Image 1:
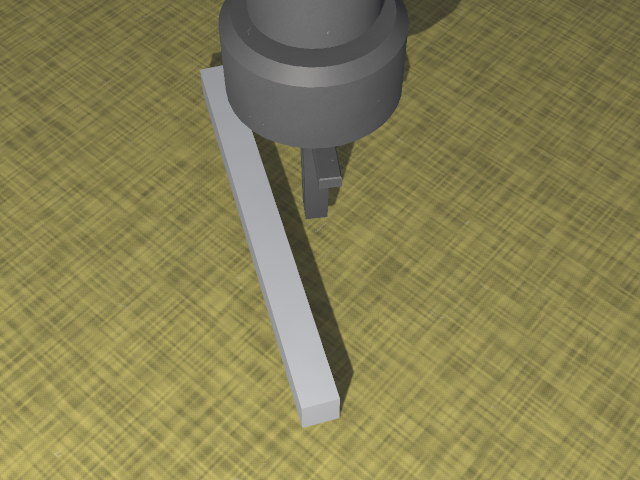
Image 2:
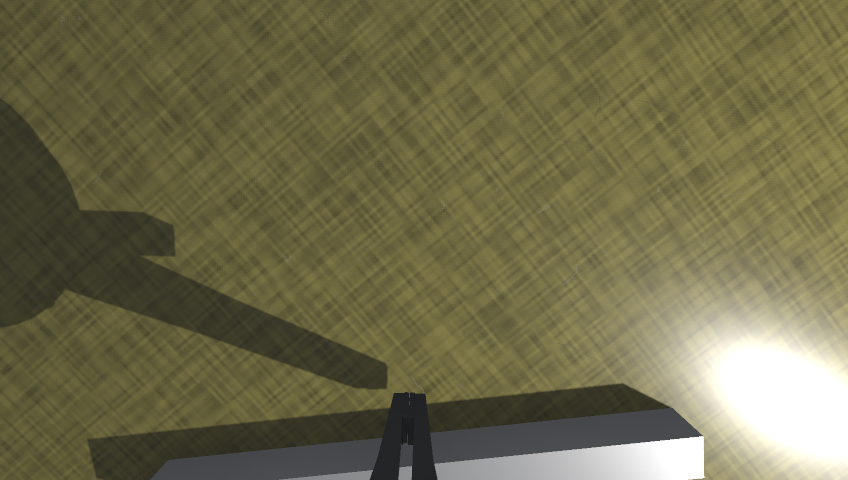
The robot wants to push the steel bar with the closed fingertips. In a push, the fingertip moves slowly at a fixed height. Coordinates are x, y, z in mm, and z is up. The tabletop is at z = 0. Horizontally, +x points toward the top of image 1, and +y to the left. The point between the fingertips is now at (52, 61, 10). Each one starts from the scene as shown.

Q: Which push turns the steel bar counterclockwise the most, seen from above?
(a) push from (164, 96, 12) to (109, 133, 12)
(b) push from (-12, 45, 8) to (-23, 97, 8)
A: (a)

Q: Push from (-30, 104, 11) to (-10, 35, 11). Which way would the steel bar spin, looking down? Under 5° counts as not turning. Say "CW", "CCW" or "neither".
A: CCW

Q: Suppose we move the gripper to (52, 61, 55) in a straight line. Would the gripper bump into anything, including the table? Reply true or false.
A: false

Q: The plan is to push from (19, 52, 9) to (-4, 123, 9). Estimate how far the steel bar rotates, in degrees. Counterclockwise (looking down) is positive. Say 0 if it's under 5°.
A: -31

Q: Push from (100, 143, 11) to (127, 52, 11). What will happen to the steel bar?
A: It slides, and turns clockwise by about 30° (seen from above).

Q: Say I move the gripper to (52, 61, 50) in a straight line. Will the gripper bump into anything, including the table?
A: No.

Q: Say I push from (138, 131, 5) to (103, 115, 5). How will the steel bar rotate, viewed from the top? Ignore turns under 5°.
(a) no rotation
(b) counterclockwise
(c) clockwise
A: a

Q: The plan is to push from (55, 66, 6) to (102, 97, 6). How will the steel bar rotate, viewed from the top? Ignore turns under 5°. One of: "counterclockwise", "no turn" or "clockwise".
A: no turn
